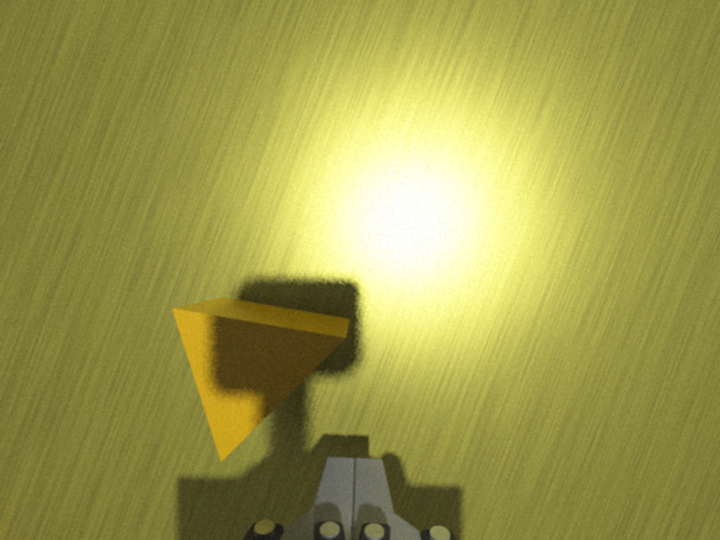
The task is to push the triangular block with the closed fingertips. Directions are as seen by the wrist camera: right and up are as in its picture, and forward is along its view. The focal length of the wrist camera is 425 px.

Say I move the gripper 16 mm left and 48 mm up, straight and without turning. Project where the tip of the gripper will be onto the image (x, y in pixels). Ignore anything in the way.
[303, 331]

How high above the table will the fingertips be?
29 mm

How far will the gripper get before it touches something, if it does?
About 27 mm
